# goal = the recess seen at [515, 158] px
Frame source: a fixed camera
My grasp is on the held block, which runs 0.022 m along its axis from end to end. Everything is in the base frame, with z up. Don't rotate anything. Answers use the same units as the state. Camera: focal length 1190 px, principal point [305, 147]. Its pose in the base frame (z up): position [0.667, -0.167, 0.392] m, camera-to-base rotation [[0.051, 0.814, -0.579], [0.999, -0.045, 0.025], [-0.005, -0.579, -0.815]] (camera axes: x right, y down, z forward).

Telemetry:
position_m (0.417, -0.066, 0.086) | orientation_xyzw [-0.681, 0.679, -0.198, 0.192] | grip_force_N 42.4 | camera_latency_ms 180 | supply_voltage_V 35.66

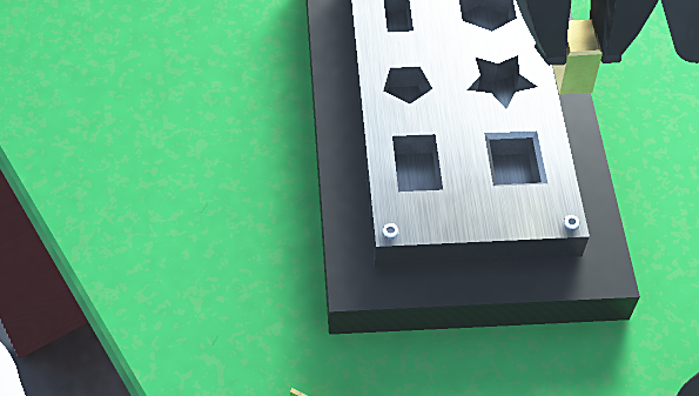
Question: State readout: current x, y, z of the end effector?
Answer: (0.417, -0.066, 0.086)
